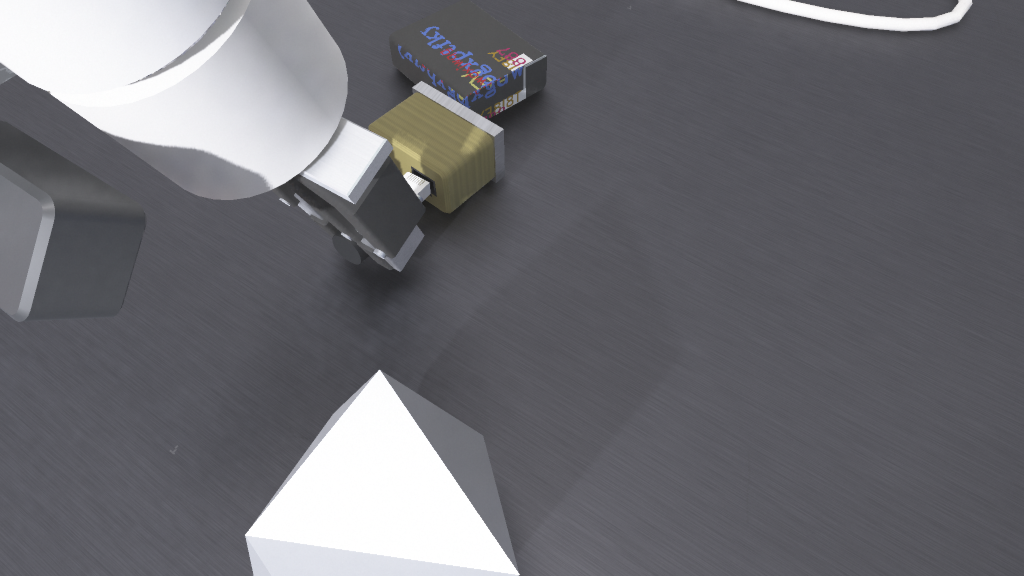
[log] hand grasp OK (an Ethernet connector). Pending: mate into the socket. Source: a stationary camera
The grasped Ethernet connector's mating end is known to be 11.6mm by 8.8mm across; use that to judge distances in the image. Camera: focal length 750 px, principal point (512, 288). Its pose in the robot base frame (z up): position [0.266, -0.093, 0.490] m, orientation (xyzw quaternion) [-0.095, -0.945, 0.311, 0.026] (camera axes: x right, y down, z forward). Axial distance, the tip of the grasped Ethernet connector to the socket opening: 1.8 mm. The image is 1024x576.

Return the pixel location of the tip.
(419, 182)

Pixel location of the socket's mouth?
(423, 181)

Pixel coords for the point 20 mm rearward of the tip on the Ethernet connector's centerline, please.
(389, 210)

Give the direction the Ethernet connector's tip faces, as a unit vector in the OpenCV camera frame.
[0.56, -0.65, 0.51]

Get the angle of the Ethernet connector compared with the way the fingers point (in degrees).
67

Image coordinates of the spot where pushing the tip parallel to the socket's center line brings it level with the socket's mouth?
(422, 180)

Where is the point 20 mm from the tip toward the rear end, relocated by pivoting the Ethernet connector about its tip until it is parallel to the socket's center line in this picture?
(385, 208)

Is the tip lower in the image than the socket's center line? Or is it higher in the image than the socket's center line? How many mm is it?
1 mm higher

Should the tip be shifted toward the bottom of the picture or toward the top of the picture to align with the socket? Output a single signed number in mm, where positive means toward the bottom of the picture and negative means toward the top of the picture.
1

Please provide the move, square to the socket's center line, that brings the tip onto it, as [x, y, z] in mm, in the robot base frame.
[-0.4, 0.6, -0.4]

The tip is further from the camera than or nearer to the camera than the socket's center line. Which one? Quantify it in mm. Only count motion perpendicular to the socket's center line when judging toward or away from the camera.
0 mm

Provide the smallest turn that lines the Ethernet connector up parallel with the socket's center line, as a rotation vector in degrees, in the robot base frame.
[-1, 2, -7]

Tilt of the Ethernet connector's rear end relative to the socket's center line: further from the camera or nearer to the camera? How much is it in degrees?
6 deg nearer

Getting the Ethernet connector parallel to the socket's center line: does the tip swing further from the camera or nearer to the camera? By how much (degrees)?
6 deg nearer

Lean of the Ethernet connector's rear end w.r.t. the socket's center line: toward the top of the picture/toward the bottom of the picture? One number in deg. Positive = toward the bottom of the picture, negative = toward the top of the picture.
4

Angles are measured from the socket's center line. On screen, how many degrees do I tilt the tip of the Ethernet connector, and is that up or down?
4°, down
